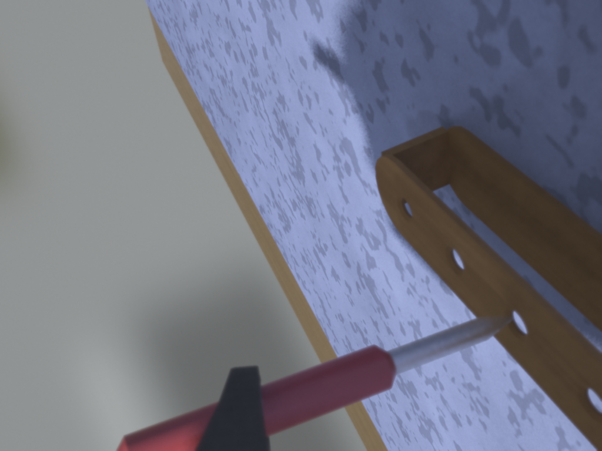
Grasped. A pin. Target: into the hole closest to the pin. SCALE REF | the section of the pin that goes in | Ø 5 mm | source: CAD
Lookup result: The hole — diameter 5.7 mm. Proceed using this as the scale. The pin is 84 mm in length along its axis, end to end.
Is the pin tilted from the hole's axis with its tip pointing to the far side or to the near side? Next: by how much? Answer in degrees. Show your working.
If it were straight, the pin would be seen about 66° from end-on
It's seen about 60° from end-on
Its back end leans 66 - 60 = 6° to the near side, so its tip points to the far side
Final answer: far side, 6°
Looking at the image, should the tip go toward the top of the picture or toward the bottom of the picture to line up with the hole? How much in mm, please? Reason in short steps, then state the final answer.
Tip at (512, 317), hole at (515, 324)
Gap along the axis ≈ 0.2 mm
Pushed straight in, it lands at (513, 317)
Its miss has a component of 7.9 px toward the top of the picture
Scale that way ≈ 4.84 px/mm
Offset = 7.9 / 4.84 = 1.6 mm
Final answer: down, 1.6 mm
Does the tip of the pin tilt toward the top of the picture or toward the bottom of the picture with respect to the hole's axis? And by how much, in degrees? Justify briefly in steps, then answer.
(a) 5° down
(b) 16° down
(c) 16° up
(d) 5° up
Tip at (512, 317)
50 mm back along its center line: (297, 398)
If it were straight, that would be at (301, 421)
The difference has a component of 22.4 px toward the top of the picture
At about 5.25 px/mm, that's 22.4 / 5.25 = 4.3 mm
Its back end leans asin(4.3 / 50) = 5° that way, so its tip points toward the bottom of the picture
Final answer: a
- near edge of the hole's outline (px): (520, 322)
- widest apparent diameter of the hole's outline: 27 px
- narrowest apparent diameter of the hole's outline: 11 px
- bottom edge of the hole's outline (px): (522, 336)
